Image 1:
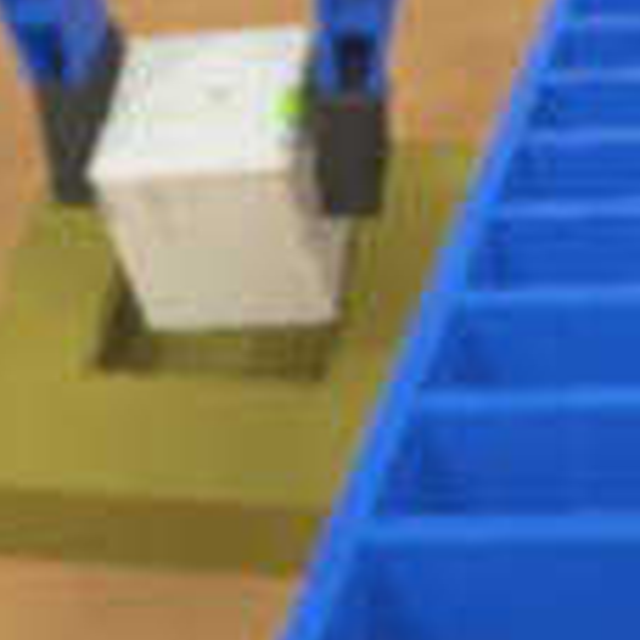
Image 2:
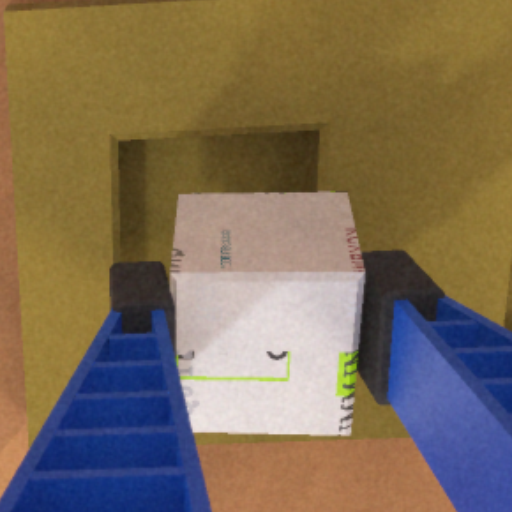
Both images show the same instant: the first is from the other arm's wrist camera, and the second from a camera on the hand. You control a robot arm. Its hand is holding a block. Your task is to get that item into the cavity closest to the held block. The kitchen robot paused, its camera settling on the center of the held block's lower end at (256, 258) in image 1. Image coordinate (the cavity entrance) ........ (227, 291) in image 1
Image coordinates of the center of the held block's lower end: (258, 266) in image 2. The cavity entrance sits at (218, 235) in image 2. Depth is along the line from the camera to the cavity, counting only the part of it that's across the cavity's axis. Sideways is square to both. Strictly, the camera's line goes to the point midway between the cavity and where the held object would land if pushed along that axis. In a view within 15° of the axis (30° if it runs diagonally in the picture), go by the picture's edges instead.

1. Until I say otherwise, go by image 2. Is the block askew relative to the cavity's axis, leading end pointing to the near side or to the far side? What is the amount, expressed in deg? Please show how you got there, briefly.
Leading end at (258, 266)
30 mm back along its center line: (262, 353)
If it were straight, that would be at (289, 326)
The difference has a component of 13.9 px to the far side
At about 6.57 px/mm, that's 13.9 / 6.57 = 2.1 mm
Its rear end leans asin(2.1 / 30) = 4° that way, so its leading end points to the near side
Final answer: near side, 4 degrees
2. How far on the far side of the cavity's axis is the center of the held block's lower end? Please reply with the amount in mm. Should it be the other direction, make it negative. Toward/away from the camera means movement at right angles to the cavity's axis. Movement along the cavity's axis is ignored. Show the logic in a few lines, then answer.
Image 2: leading end at (258, 266), cavity at (218, 235)
Image 1: leading end at (256, 258), cavity at (227, 291)
Let g be the gap along the axis, d the offset away from image 2's camera, and s the offset to the right in image 2
s ≈ 3.7 mm
In image 2 it looks 7.4 mm out along the axis: 0.28 g + 0.96 d - 0.03 s = 7.4
In image 1 it looks 4.1 mm out along the axis: 0.75 g - 0.65 d + 0.12 s = 4.1
Solving: g = 9.3 mm, d = 5.1 mm
Final answer: 5.1
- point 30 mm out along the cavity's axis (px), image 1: (208, 127)
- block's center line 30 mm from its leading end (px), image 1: (206, 105)
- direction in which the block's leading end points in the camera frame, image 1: [0.19, 0.73, 0.65]
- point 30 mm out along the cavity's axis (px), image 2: (241, 287)
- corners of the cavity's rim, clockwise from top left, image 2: (118, 142), (321, 131), (312, 323), (122, 330)
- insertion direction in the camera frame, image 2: [0.05, -0.40, 0.91]
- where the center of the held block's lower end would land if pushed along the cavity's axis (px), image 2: (250, 250)
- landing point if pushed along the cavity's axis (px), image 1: (262, 307)
